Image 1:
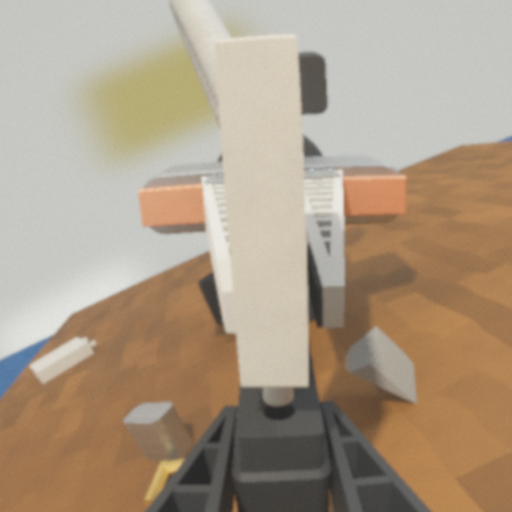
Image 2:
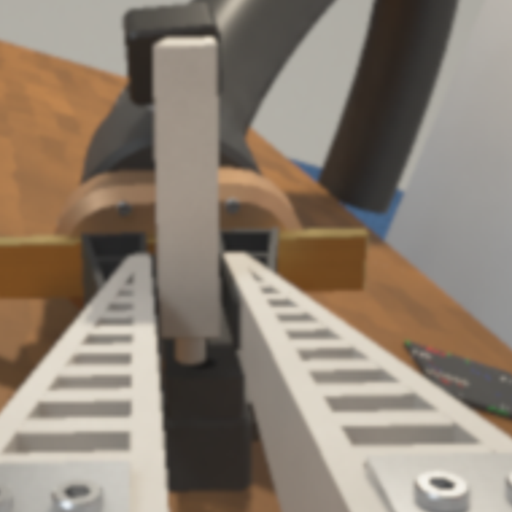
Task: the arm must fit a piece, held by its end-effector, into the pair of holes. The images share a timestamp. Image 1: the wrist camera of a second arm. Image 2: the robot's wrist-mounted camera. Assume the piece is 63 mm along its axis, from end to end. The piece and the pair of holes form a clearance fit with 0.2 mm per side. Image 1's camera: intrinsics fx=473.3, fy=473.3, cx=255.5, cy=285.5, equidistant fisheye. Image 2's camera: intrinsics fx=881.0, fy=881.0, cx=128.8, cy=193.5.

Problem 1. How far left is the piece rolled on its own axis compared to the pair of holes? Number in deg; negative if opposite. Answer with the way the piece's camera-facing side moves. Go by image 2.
+4

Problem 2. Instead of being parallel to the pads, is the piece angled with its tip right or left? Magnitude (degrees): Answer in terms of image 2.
0°

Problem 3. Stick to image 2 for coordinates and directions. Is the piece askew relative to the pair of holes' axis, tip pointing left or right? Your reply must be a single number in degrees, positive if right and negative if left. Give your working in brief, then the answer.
Tip at [191, 332]
50 mm back along its center line: [188, 104]
If it were straight, that would be at [188, 104]
The difference has a component of 0.1 px right
At about 4.8 px/mm, that's 0.1 / 4.8 = 0.0 mm
Its rear end leans asin(0.0 / 50) = 0° that way
Answer: 0

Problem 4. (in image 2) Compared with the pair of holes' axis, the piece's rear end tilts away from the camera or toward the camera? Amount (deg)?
0°

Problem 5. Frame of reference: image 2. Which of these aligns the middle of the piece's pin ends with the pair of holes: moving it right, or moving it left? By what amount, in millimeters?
right, 1.1 mm

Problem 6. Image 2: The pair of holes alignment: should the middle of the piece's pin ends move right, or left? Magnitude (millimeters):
right, 1.1 mm

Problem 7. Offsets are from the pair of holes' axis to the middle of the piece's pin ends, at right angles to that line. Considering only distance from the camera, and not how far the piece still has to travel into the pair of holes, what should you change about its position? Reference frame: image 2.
Move it farther from the camera

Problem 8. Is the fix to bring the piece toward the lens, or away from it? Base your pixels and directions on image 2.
Away from the lens, 1.9 mm.

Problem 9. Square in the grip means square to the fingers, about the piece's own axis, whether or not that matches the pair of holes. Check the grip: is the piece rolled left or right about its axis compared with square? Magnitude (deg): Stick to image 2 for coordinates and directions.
left, 4°
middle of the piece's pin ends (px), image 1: [282, 357]
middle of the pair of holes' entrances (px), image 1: [277, 367]
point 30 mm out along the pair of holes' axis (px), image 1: [270, 233]
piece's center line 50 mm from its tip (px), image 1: [271, 123]
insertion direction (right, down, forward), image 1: [0.06, 0.93, 0.35]
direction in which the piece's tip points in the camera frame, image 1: [0.06, 0.93, 0.35]
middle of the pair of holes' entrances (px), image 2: [196, 335]
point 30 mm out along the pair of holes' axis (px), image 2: [195, 203]
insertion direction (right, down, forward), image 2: [0.03, 0.98, 0.19]
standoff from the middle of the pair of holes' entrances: 1.3 mm
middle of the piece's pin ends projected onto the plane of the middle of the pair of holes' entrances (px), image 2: [191, 338]
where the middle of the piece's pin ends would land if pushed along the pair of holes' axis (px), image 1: [282, 363]

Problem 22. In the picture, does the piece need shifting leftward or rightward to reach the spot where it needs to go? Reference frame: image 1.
It needs shifting leftward.
